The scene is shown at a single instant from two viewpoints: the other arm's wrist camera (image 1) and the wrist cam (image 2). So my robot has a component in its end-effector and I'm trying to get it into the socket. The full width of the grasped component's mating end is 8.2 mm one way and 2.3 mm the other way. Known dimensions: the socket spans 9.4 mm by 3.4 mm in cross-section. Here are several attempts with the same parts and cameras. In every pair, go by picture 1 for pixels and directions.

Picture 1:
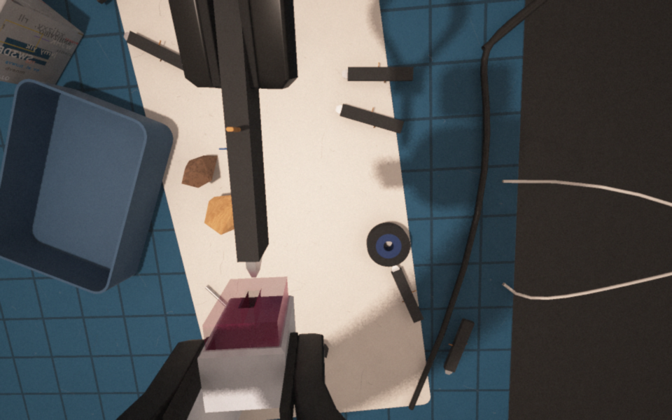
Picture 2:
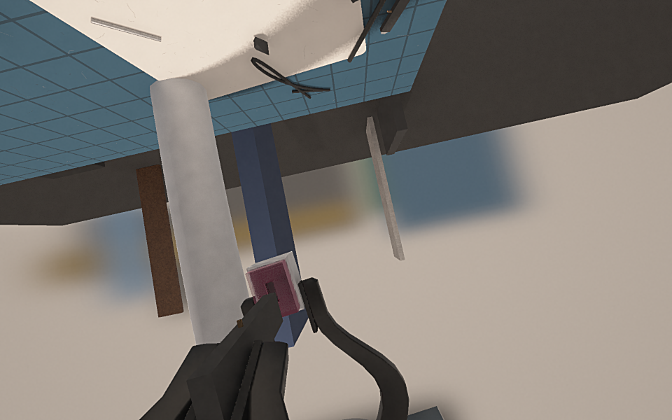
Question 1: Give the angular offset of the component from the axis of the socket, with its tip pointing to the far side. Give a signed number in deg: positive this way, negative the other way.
0
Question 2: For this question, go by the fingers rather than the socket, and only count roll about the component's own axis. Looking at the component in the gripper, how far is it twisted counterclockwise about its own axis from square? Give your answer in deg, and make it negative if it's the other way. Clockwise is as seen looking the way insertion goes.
+16
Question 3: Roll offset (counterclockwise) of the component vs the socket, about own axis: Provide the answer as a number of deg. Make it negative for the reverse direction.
-2
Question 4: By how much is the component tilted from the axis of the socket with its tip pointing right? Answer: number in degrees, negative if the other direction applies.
-1
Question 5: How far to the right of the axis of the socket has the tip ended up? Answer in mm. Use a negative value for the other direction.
+1.9
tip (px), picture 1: (255, 273)
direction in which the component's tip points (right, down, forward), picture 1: [0.01, 0.97, 0.23]

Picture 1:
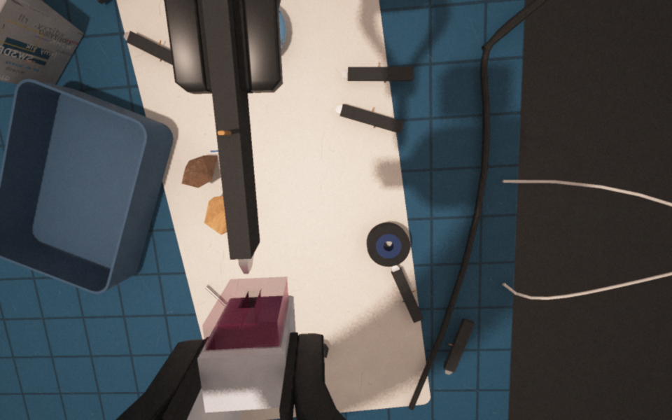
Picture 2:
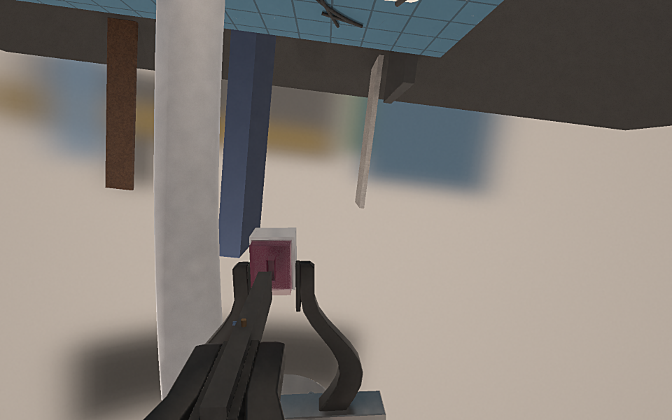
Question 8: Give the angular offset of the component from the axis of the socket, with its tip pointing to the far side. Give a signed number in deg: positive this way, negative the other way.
0
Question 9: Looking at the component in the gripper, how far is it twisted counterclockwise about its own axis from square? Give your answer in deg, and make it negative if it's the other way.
0
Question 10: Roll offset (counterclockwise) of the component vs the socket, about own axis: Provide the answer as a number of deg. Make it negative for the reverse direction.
0
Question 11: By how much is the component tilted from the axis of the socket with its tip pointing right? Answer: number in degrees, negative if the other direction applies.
0
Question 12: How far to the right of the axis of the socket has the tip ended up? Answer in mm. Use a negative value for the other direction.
0.0
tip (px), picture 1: (248, 270)
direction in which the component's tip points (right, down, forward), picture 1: [0.02, 0.97, 0.23]

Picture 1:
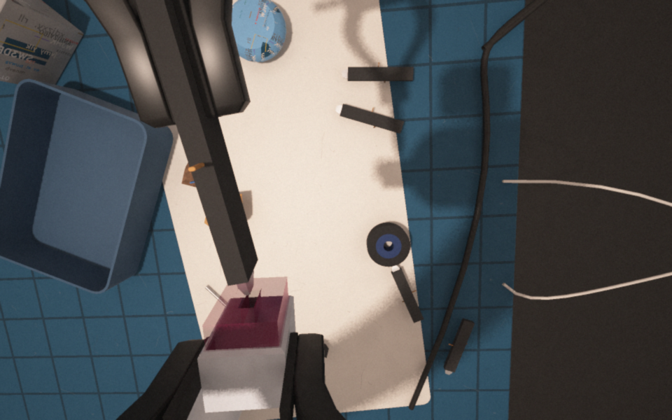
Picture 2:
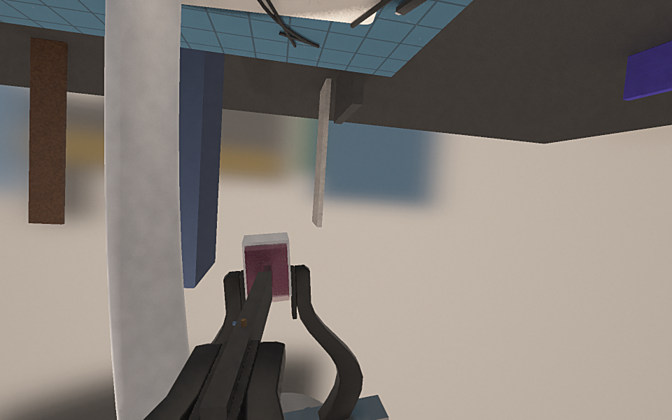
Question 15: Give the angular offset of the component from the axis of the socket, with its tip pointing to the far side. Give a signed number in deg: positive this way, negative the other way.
+2
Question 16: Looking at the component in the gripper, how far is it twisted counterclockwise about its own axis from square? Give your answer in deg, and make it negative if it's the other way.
0
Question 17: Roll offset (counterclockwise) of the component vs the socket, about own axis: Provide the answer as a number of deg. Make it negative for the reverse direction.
-1
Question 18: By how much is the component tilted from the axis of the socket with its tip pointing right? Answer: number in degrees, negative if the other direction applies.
+10
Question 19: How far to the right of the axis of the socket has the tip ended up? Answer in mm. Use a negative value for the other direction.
-0.1
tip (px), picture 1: (249, 290)
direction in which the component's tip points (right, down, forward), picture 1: [0.17, 0.94, 0.30]

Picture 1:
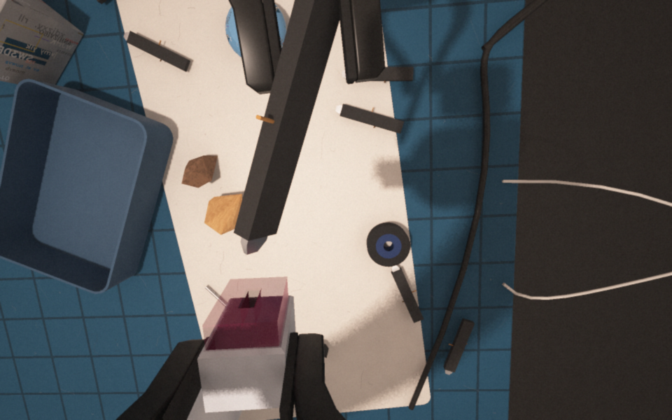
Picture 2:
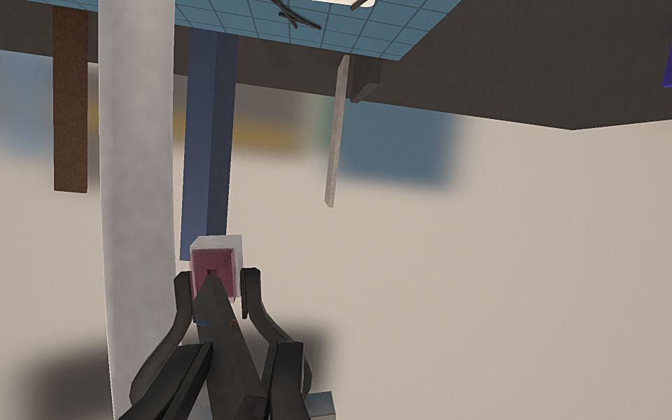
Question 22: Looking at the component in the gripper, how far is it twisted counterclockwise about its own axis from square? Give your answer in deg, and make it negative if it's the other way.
-30
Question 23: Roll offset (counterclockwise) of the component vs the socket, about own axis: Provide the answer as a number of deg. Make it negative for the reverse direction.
-30
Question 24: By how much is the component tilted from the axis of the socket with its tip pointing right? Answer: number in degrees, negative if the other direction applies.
-19
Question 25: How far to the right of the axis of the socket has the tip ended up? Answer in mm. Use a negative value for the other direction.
+1.1
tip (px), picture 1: (250, 252)
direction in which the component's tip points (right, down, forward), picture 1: [-0.31, 0.93, 0.21]

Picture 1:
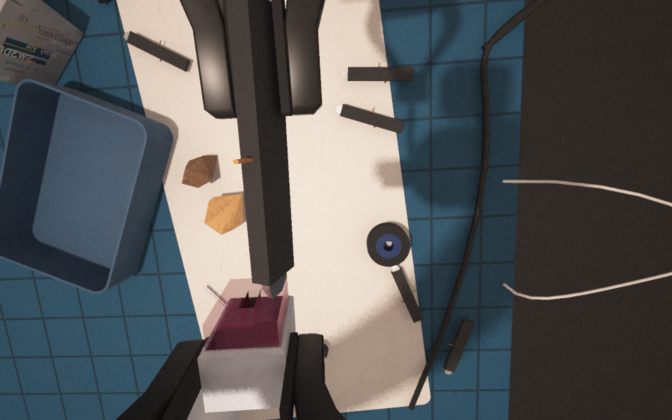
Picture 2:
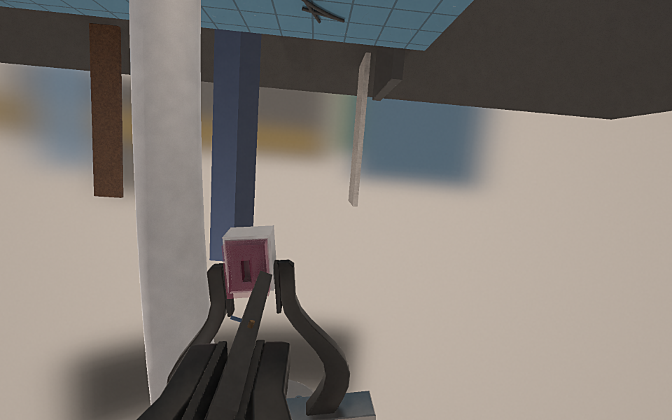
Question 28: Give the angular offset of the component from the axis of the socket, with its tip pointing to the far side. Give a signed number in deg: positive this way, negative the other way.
0
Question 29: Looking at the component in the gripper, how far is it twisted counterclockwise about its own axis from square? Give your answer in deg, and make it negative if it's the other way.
-23
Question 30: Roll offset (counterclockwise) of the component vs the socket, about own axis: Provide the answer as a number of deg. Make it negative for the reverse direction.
-25
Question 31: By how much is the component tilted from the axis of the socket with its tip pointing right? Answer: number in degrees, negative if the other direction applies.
0
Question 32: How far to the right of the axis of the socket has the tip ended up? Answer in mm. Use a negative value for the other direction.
+6.5
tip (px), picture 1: (275, 294)
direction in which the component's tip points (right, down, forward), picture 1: [0.02, 0.97, 0.23]
